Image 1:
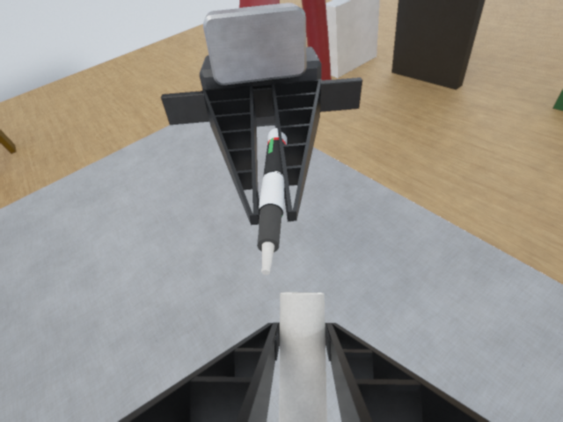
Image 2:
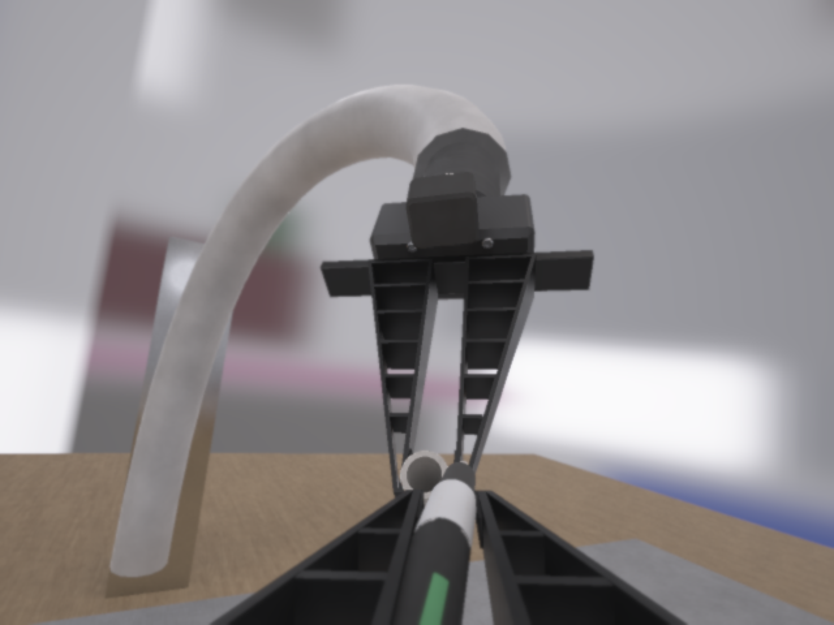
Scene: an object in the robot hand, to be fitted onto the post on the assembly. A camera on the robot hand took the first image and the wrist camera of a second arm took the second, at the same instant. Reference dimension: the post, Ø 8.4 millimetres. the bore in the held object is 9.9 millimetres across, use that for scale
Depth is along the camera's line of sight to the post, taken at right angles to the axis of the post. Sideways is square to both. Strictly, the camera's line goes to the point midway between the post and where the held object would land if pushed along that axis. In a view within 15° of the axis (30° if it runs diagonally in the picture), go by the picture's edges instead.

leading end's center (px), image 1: (302, 292)
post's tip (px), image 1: (265, 272)
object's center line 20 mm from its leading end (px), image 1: (302, 364)
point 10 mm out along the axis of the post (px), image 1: (263, 301)
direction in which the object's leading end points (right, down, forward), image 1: [0.01, -0.97, 0.25]
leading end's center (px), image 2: (424, 474)
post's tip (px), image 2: (463, 465)
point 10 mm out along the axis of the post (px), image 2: (465, 455)
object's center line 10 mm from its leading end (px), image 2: (429, 484)
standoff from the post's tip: 4.7 mm
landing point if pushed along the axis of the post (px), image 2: (421, 479)
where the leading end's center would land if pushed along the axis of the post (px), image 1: (301, 279)
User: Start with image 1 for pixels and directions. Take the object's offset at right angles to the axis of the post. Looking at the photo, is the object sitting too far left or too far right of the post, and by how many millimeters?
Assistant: Too far right, 11.3 mm
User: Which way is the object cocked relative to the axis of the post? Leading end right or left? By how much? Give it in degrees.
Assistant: 1° left
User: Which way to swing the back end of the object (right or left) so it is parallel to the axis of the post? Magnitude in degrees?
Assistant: 1° left
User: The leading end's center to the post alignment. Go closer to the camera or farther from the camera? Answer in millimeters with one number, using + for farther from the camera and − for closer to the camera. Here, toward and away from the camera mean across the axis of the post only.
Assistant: -3.3
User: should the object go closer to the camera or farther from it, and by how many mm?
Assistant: closer to the camera, 3.3 mm
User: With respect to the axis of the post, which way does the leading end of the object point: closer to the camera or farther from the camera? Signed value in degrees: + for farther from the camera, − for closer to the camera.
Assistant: -33
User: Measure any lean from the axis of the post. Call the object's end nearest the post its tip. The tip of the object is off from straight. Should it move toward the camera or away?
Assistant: away
